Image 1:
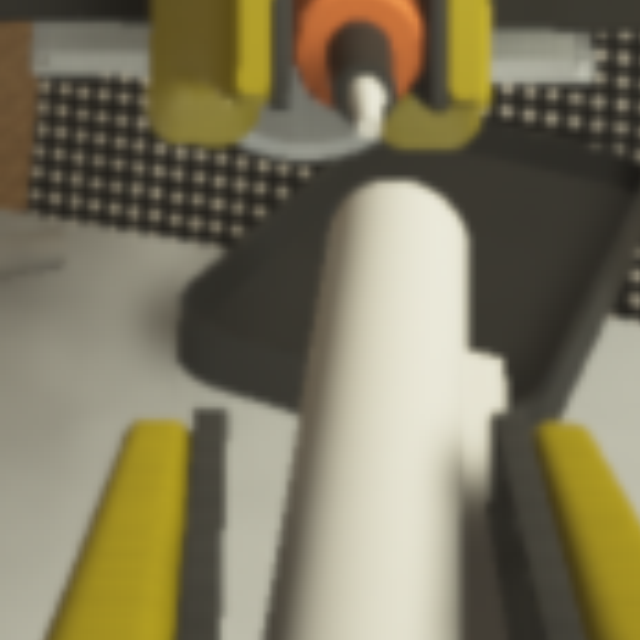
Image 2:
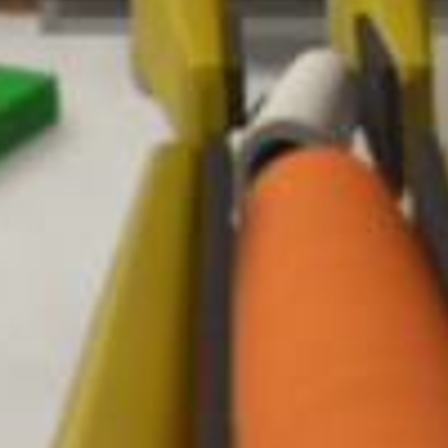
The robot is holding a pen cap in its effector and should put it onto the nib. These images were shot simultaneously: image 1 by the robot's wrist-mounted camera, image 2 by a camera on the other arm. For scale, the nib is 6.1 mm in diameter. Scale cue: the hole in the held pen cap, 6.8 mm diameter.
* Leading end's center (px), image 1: (397, 243)
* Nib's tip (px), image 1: (368, 127)
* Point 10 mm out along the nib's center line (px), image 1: (378, 197)
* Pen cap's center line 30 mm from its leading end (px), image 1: (362, 628)
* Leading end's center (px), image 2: (283, 184)
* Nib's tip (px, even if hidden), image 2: (308, 193)
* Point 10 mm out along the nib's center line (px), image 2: (300, 157)
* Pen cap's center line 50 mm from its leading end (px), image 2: (322, 97)
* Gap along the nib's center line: 12 mm
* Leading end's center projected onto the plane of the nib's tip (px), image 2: (291, 230)
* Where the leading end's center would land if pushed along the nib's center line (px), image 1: (384, 156)
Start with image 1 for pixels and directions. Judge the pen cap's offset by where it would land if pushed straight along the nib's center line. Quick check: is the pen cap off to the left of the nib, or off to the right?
It's off to the right.
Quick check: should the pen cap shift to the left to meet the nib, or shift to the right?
It should shift to the left.
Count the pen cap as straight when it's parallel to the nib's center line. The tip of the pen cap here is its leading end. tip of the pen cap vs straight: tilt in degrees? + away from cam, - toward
-2°
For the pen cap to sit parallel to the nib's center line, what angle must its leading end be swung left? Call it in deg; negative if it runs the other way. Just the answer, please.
+9
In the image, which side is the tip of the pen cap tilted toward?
Right
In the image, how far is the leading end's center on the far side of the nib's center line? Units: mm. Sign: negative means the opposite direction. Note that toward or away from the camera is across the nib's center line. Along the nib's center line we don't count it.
+3
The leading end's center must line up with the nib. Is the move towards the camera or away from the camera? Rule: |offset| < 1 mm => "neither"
Towards
